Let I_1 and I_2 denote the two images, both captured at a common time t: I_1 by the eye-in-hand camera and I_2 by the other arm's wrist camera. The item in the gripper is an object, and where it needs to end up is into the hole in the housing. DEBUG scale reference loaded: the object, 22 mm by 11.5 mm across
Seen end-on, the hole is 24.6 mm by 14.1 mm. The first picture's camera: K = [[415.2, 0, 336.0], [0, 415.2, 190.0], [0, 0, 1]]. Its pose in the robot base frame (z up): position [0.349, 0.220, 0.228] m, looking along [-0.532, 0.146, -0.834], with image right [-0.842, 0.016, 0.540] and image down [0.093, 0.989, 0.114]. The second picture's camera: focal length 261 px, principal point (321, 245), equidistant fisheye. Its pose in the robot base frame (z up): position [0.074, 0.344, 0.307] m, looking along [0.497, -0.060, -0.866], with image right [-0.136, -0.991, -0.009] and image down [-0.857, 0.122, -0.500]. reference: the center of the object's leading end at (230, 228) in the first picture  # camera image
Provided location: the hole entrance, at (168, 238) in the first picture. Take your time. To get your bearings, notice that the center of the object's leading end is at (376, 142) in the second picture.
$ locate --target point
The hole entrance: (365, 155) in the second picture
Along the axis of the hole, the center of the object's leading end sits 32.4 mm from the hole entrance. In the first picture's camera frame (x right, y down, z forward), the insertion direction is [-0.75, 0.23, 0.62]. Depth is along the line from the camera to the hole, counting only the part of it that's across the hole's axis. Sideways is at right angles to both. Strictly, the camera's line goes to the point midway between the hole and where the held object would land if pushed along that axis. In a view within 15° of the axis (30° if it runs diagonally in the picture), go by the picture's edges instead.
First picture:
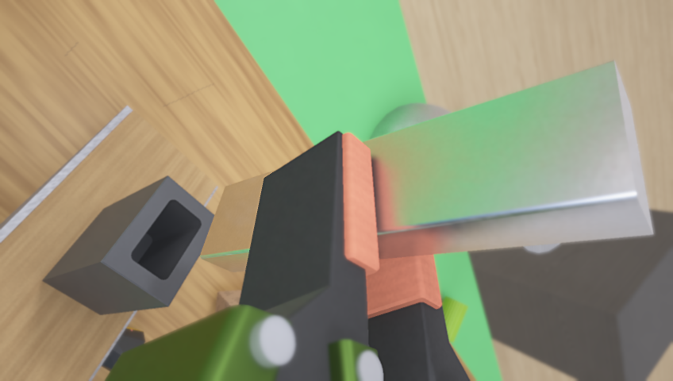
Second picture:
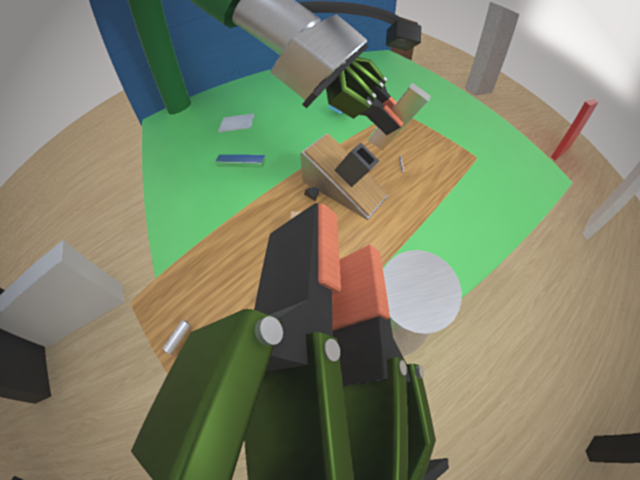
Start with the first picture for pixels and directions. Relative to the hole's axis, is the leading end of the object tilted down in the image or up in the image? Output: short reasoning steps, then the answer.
Leading end at (230, 228)
50 mm back along its center line: (374, 198)
If it were straight, that would be at (375, 184)
The difference has a component of 12.6 px down in the image
At about 4.96 px/mm, that's 12.6 / 4.96 = 2.5 mm
Its tail end leans asin(2.5 / 50) = 3° that way, so its leading end points up in the image
So: Up
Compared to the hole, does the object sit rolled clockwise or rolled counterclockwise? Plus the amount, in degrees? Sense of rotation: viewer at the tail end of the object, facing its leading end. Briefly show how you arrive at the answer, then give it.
Across its leading end, its midline runs from (217, 265) to (241, 193)
Matched to the hole, that would run from (209, 261) to (248, 198)
So it's rolled about 13° counterclockwise
So: Counterclockwise, 13°
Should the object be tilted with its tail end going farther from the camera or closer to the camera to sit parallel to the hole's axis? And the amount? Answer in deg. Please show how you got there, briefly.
If it were straight, the object would be seen about 37° from end-on
It's seen about 35° from end-on
Its tail end leans 37 - 35 = 2° closer to the camera, so its leading end points farther from the camera
So: Farther, 2°
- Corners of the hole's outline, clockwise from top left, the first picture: (172, 196), (203, 222), (165, 282), (128, 257)
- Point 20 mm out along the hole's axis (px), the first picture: (202, 227)
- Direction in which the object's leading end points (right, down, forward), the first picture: [-0.74, 0.18, 0.64]
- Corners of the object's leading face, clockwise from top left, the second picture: (370, 135), (385, 145), (382, 151), (367, 140)
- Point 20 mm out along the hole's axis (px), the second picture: (373, 148)
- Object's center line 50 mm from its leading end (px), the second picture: (397, 117)
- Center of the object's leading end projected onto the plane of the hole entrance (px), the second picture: (363, 155)
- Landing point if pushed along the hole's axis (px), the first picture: (171, 245)
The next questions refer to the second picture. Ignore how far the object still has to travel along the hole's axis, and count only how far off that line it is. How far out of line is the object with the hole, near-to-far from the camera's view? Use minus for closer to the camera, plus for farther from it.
-2.0 mm
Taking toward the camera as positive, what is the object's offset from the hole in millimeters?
2.0 mm
